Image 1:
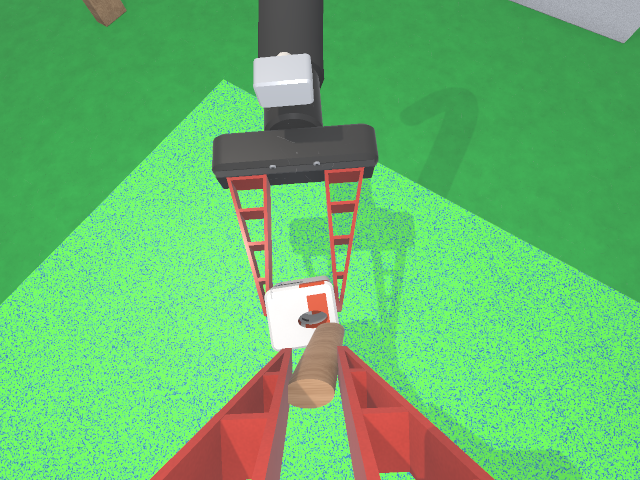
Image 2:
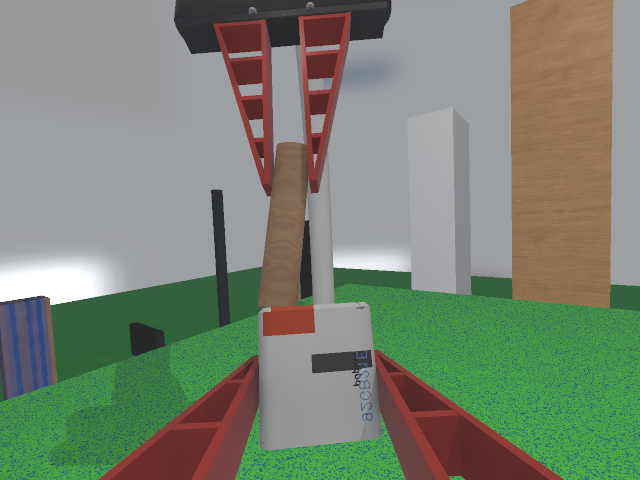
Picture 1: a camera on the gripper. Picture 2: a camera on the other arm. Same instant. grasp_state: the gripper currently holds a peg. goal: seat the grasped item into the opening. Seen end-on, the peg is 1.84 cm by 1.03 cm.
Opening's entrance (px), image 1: (312, 319)
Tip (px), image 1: (329, 330)
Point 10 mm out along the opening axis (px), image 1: (312, 323)
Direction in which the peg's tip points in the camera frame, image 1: [0.12, 0.02, 0.99]
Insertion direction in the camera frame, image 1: [-0.02, 0.03, 1.00]
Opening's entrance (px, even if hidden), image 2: (297, 308)
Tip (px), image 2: (277, 307)
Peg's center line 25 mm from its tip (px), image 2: (282, 255)
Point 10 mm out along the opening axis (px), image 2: (296, 286)
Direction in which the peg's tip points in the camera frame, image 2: [-0.07, 0.96, -0.26]
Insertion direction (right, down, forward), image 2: [0.06, 0.96, -0.26]
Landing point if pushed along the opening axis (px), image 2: (277, 310)
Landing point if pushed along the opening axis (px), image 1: (329, 330)

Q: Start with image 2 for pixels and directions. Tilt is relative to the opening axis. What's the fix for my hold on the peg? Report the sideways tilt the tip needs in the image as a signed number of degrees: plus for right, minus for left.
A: 8°

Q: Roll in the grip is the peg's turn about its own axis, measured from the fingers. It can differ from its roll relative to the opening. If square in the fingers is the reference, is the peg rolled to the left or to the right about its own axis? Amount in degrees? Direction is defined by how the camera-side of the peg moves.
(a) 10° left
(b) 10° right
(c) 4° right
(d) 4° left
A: c

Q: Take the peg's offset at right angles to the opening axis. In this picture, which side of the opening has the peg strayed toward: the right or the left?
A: It has strayed toward the left.

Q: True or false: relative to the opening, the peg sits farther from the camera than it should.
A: True

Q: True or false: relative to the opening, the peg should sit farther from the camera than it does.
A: False

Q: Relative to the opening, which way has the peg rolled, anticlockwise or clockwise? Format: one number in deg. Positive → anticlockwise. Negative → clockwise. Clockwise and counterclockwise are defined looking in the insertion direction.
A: -3

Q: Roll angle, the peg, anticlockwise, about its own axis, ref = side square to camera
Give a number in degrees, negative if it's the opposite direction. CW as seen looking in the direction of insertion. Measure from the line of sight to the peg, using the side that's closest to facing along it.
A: -6

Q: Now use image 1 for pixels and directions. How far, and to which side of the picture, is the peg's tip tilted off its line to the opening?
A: 8° to the right

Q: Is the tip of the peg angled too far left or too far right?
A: Too far right

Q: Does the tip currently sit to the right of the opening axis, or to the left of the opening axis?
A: Right

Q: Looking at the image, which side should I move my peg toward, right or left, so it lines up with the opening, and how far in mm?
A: Left, 10.4 mm
